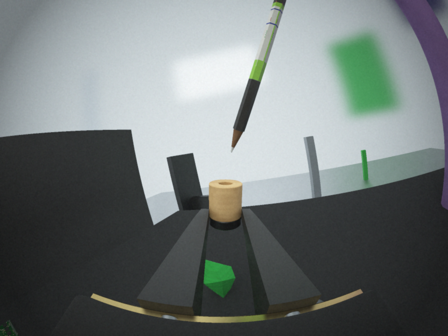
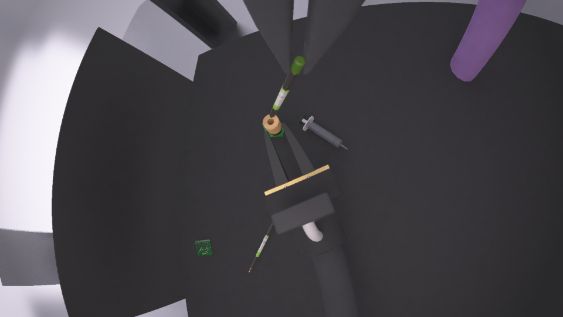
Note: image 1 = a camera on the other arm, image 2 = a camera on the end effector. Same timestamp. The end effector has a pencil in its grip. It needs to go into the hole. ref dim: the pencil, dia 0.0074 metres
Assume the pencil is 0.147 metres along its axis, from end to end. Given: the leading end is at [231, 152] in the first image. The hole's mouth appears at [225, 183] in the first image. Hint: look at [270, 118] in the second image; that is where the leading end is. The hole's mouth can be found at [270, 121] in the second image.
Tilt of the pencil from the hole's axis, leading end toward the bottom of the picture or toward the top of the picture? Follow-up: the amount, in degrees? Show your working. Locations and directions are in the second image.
Leading end at [270, 118]
50 mm back along its center line: [276, 106]
If it were straight, that would be at [260, 101]
The difference has a component of 4.8 px toward the bottom of the picture
At about 0.84 px/mm, that's 4.8 / 0.84 = 5.7 mm
Its rear end leans asin(5.7 / 50) = 7° that way, so its leading end points toward the top of the picture
So: 7° up
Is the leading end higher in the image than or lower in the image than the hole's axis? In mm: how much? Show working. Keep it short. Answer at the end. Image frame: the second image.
Leading end at [270, 118], hole at [270, 121]
Gap along the axis ≈ 21.1 mm
Pushed straight in, it lands at [274, 123]
Its miss has a component of 2.3 px toward the bottom of the picture
Scale that way ≈ 0.68 px/mm
Offset = 2.3 / 0.68 = 3.4 mm
So: 3.4 mm lower
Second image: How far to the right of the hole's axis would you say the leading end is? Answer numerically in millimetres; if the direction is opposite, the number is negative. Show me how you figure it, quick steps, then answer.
Leading end at [270, 118], hole at [270, 121]
Gap along the axis ≈ 21.1 mm
Pushed straight in, it lands at [274, 123]
Its miss has a component of 3.4 px to the right
Scale that way ≈ 0.71 px/mm
Offset = 3.4 / 0.71 = 4.8 mm
So: +4.8
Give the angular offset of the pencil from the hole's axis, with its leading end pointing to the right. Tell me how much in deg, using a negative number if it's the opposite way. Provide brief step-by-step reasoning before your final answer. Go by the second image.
Leading end at [270, 118]
50 mm back along its center line: [276, 106]
If it were straight, that would be at [260, 101]
The difference has a component of 16.0 px to the right
At about 0.92 px/mm, that's 16.0 / 0.92 = 17.4 mm
Its rear end leans asin(17.4 / 50) = 20° that way, so its leading end points to the left
So: -20
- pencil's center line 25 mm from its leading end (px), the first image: [243, 114]
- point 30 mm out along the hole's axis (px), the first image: [225, 138]
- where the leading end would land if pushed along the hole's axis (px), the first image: [230, 184]
